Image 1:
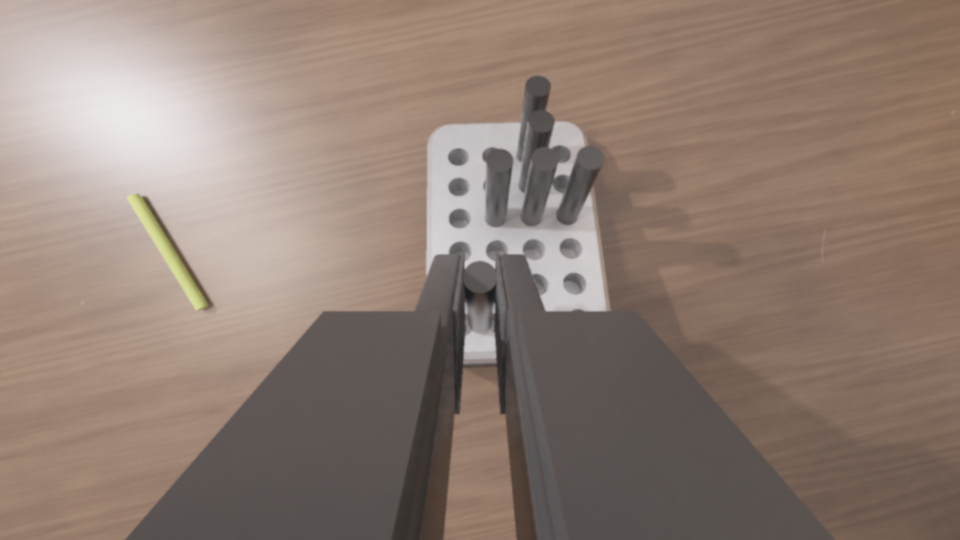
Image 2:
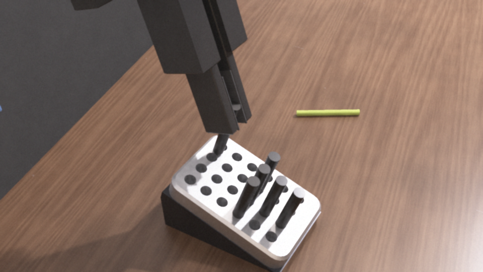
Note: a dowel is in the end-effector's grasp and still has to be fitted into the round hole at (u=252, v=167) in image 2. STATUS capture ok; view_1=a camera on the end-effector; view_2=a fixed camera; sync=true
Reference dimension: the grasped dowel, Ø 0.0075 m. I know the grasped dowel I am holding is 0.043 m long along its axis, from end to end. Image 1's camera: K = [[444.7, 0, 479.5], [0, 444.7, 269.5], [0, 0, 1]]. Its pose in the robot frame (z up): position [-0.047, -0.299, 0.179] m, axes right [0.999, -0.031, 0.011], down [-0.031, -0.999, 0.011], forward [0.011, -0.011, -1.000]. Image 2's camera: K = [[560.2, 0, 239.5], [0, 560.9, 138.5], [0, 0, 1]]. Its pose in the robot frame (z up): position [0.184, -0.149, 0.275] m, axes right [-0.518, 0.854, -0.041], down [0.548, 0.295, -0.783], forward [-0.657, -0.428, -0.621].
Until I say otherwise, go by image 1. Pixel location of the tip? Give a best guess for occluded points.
[480, 321]
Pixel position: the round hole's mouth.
[460, 251]
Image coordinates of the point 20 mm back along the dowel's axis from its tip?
[480, 304]
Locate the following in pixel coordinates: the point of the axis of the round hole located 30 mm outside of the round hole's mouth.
[455, 209]
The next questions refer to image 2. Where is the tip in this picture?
[218, 150]
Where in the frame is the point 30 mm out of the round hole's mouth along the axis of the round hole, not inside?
[265, 138]
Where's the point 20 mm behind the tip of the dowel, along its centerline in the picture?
[225, 130]
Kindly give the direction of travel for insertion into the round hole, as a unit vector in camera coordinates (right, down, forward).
[-0.26, 0.63, 0.73]
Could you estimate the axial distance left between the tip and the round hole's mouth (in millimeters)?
1.7
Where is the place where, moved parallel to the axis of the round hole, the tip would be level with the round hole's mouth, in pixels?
[217, 151]
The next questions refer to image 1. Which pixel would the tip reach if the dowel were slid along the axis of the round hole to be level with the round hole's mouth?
[480, 323]
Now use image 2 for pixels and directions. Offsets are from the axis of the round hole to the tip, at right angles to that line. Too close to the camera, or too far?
Too far.
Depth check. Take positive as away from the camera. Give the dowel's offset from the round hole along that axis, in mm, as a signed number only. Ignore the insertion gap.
+0.9
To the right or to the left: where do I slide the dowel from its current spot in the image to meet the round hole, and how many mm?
To the right, 24.9 mm
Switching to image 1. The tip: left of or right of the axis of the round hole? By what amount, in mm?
4.7 mm right
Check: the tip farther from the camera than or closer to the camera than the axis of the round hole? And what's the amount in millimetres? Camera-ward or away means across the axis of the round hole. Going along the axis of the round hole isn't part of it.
24.4 mm closer
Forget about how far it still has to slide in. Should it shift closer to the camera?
No
